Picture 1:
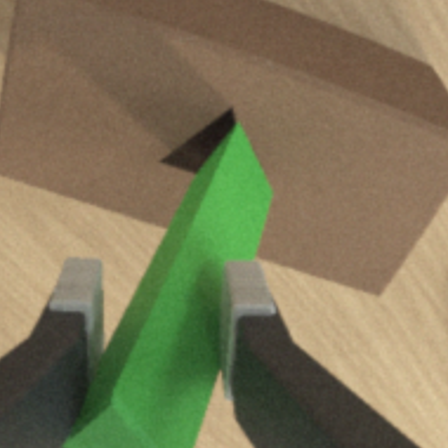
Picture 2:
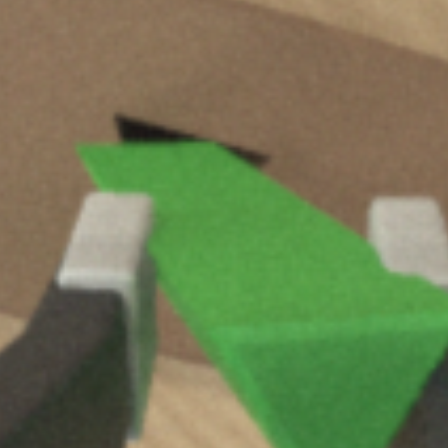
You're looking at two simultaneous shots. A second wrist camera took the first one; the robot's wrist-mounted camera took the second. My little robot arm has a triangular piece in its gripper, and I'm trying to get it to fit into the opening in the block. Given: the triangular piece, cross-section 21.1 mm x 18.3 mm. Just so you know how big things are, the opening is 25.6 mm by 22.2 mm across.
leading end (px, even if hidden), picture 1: (235,163)
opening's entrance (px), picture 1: (213,154)
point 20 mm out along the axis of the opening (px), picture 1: (207,198)
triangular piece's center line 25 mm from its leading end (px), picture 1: (213,216)
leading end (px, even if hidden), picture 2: (142,182)
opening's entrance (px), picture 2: (180,180)
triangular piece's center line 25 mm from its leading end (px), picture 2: (176,219)
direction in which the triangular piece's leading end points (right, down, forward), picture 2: [-0.24, -0.12, 0.96]
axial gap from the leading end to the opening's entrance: 3 mm
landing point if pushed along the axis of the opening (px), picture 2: (142,179)
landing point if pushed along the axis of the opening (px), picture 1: (236,157)

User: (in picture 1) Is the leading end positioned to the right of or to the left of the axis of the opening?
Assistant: right

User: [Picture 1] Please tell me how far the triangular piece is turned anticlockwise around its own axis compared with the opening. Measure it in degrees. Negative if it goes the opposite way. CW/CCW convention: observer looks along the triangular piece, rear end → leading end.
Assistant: +15.2

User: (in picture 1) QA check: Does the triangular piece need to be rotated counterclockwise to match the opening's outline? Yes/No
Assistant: No

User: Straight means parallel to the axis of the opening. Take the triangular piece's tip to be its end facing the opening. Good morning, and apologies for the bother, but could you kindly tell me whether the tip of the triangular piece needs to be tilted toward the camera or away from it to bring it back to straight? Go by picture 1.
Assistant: Toward

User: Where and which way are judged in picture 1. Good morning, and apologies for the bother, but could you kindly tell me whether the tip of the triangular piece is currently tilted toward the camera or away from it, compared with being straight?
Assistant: Away

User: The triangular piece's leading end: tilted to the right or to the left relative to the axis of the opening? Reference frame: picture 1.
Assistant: right

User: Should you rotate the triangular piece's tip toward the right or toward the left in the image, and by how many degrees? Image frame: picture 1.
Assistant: Toward the left, 8.8°

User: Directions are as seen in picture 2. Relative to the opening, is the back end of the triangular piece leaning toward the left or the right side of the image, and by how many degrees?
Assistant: Toward the right side, 8.8 degrees

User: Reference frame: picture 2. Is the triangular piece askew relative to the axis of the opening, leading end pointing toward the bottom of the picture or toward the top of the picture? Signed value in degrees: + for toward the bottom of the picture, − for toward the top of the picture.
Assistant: -1.9

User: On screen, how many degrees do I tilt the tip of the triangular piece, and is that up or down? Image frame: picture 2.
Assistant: 1.9°, down
